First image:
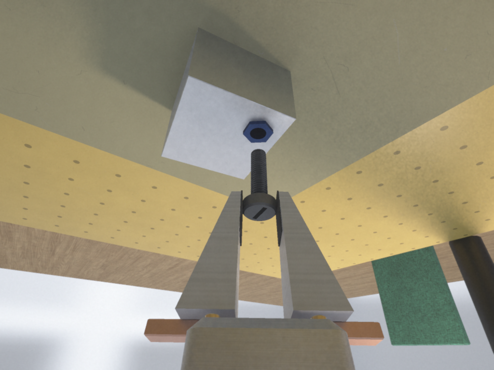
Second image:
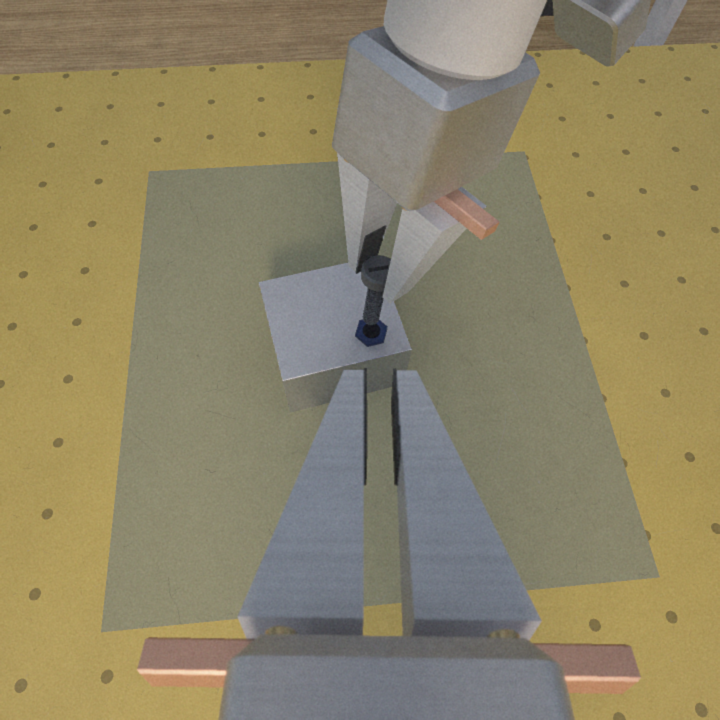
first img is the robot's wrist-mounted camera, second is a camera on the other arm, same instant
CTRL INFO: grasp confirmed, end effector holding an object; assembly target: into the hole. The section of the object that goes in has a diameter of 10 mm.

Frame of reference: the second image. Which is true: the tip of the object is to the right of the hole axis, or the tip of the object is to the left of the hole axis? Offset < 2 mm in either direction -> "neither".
neither
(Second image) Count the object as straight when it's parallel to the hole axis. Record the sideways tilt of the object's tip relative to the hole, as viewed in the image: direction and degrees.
Left, 3°
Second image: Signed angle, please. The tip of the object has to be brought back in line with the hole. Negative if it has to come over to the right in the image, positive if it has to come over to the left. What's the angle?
-3°
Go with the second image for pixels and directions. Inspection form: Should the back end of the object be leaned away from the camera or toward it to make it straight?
The back end should be leaned 4° toward the camera.
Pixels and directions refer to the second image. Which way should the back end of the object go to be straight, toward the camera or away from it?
Toward the camera, by 4°.
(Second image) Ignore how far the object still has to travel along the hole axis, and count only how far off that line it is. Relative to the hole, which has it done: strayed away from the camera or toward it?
toward
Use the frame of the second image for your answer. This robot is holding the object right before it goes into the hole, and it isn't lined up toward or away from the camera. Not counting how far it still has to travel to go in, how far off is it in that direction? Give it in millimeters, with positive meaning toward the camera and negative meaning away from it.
+1.3 mm
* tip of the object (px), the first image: [258, 153]
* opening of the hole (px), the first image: [258, 133]
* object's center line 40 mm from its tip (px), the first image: [259, 205]
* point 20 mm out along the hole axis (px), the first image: [258, 156]
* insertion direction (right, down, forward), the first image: [0.01, -0.84, 0.54]
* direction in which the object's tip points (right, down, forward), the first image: [0.01, -0.79, 0.61]
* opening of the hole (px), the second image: [371, 330]
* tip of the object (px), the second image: [370, 318]
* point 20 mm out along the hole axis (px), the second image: [373, 313]
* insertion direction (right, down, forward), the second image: [-0.02, 0.45, 0.89]
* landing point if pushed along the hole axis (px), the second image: [369, 332]
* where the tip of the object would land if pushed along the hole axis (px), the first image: [258, 135]
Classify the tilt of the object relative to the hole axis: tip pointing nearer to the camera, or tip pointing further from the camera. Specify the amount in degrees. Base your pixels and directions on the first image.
further, 5°
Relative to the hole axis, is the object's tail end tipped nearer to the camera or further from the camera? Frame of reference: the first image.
nearer
